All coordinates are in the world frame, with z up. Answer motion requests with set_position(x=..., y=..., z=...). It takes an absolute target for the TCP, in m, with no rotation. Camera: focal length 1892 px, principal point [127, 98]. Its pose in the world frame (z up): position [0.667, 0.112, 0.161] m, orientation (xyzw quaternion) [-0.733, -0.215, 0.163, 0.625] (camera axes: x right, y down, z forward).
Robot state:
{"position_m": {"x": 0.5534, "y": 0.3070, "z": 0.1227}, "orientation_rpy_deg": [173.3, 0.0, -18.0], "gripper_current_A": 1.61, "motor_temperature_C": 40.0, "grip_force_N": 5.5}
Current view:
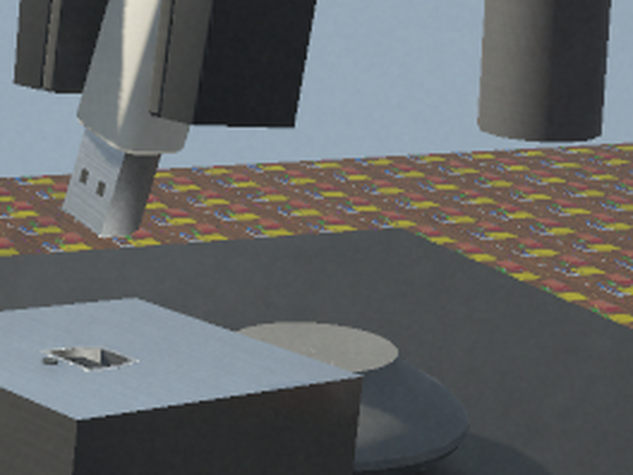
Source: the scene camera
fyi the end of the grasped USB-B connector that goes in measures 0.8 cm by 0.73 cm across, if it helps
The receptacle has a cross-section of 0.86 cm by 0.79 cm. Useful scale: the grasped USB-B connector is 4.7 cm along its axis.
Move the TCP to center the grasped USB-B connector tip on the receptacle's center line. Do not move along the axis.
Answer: set_position(x=0.5569, y=0.3016, z=0.1230)

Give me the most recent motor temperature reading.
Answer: 40.0 C
